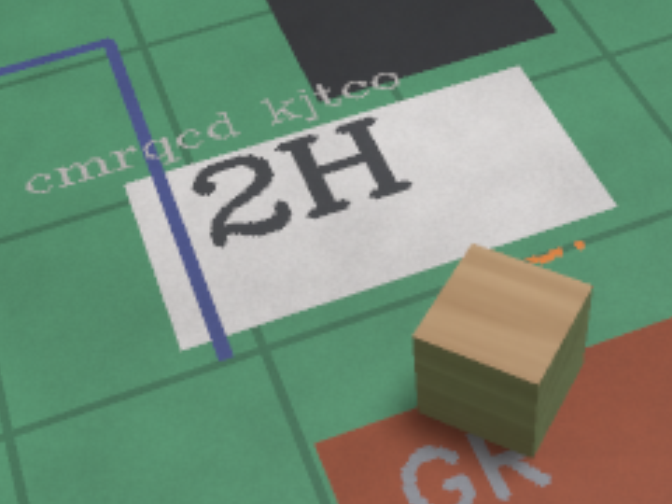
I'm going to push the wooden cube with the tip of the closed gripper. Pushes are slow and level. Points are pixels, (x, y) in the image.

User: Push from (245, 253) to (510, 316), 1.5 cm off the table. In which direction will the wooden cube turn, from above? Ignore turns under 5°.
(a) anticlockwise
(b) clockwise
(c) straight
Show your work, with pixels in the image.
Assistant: In the image, it goes mostly right.
The center of mass is at (502, 351). Projected to the push's height, it's at (503, 334).
The push's line passes above the center of mass.
Pushing right, above the center of mass, turns it clockwise.
Answer: b
